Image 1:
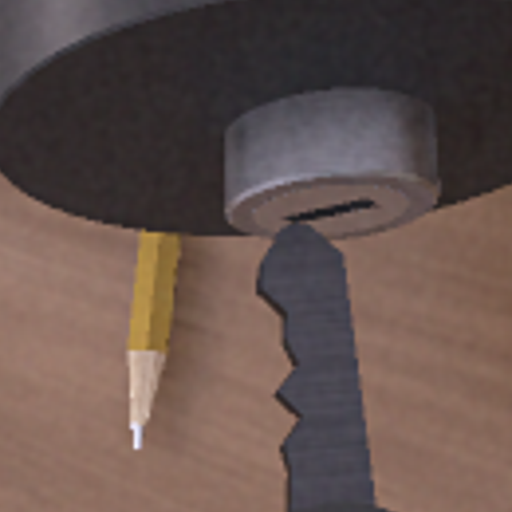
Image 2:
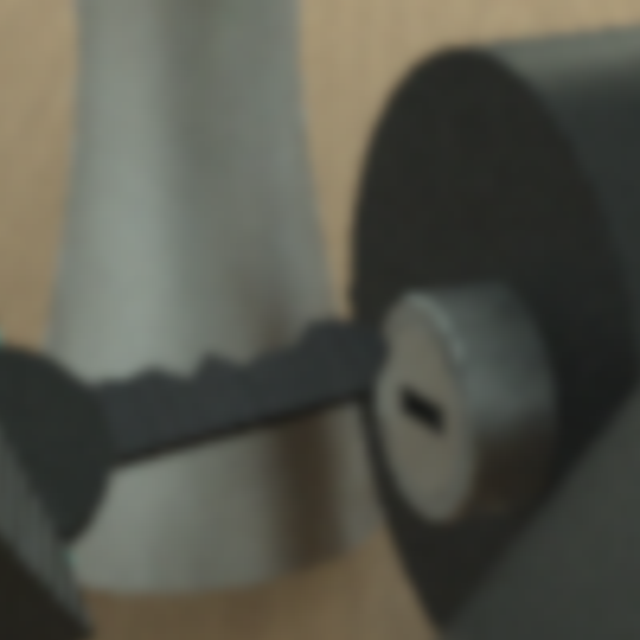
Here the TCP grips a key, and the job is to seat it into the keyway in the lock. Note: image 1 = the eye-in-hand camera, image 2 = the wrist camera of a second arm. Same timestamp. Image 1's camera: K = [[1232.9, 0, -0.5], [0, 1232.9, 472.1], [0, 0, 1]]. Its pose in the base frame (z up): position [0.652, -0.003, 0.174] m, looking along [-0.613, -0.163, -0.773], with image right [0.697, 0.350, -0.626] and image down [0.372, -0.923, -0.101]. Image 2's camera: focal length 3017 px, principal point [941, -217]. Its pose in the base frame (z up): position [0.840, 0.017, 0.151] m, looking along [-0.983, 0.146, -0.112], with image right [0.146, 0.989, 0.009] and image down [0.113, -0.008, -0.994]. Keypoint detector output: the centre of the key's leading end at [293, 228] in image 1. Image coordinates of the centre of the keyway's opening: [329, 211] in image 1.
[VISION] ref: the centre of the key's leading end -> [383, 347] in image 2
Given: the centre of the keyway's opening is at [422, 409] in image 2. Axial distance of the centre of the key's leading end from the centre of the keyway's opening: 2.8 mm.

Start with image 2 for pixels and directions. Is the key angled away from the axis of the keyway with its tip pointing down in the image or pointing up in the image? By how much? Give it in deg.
Up, 5°

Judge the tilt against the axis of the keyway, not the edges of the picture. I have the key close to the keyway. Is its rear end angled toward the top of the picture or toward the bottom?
Bottom

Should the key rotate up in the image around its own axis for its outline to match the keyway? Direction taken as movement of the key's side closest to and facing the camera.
Yes
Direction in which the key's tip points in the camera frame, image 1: [-0.09, -0.99, 0.12]
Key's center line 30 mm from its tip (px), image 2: [30, 443]
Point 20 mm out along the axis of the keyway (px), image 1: [337, 428]
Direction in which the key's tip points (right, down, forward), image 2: [0.78, -0.13, 0.62]
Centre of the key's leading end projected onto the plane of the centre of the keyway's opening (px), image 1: [292, 197]
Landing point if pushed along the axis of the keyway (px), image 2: [415, 341]

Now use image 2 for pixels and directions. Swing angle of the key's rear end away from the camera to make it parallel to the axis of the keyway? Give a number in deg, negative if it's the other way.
+2

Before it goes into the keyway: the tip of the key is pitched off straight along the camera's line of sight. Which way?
Away from the lens

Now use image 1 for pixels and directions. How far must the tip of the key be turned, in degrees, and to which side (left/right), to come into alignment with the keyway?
5 degrees, right
